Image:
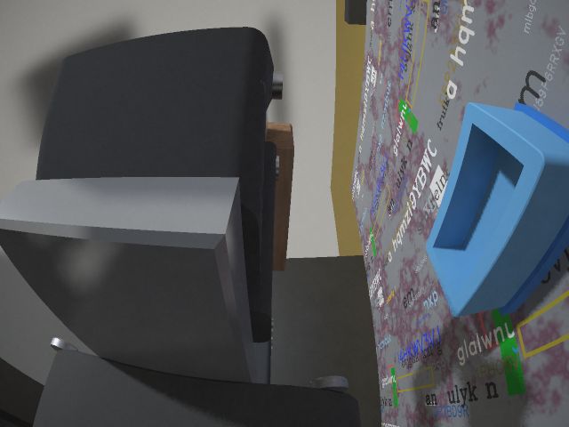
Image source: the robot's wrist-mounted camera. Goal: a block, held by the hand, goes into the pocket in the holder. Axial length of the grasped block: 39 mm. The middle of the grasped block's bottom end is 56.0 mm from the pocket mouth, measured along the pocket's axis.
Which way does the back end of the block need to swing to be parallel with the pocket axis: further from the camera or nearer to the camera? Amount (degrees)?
Further, 6°
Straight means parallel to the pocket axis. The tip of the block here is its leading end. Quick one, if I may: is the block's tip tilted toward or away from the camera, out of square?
Away
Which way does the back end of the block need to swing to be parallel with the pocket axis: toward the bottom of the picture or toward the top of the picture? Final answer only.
Down
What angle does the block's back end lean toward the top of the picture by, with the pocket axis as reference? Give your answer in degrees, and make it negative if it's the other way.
4
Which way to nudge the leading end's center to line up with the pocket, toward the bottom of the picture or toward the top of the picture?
Down
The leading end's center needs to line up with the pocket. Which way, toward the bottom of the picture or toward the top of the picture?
Down
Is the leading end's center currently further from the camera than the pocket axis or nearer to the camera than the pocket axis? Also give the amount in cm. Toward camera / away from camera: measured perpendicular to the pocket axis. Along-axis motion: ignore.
Further, 1.6 cm
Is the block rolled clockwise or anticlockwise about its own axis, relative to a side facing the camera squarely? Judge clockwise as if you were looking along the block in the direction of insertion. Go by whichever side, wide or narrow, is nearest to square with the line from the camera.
Clockwise
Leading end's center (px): [288, 201]
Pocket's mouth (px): [468, 217]
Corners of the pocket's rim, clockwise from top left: [472, 123], [524, 165], [454, 299], [432, 247]
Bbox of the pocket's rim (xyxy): [432, 123, 524, 299]
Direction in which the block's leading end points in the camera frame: [1.00, 0.03, 0.04]
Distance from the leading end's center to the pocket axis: 1.8 cm
